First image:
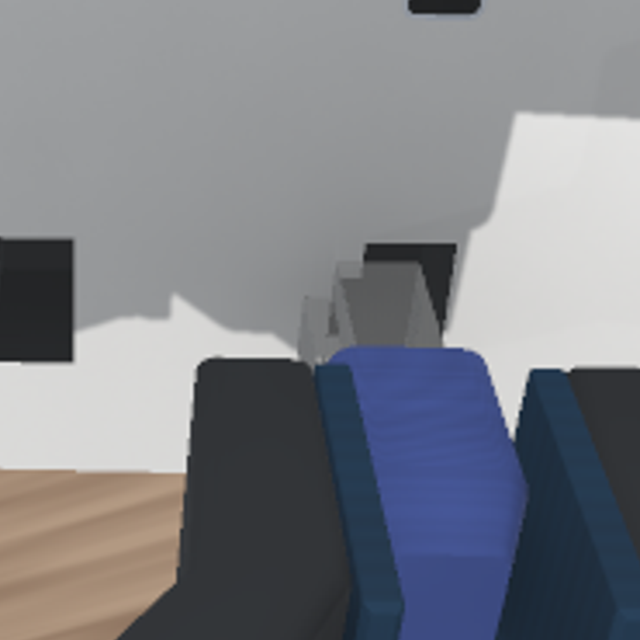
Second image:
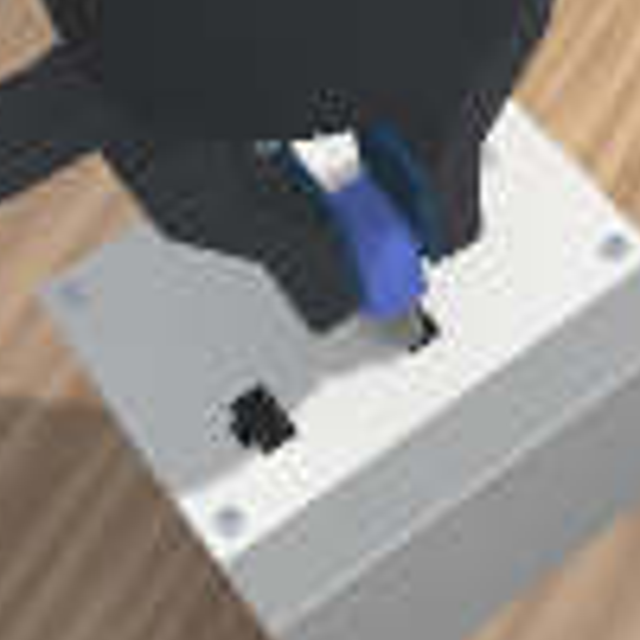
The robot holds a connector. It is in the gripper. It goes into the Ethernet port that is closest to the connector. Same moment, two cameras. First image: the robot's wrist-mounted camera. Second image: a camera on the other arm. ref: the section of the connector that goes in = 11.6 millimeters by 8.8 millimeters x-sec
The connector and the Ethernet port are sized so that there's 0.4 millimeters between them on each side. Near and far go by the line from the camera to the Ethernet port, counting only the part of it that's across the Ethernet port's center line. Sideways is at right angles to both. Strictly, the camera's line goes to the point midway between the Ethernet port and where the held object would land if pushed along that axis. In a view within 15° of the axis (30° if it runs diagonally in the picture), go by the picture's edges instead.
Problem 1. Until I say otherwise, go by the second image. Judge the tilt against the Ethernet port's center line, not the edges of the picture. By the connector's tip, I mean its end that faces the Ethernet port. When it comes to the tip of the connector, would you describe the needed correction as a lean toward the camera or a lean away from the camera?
Away

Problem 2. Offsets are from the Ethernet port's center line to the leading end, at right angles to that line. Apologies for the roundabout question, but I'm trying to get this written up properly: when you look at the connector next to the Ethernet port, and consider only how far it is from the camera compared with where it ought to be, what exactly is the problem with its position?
It's too close to the camera

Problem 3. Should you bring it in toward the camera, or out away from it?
Out away from it

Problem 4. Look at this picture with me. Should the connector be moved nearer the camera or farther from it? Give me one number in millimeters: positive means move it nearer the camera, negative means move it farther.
-1.1 mm

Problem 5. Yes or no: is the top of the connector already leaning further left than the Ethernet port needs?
no

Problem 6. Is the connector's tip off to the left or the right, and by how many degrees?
The left, 2°

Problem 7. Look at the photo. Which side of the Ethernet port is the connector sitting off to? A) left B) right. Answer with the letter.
A
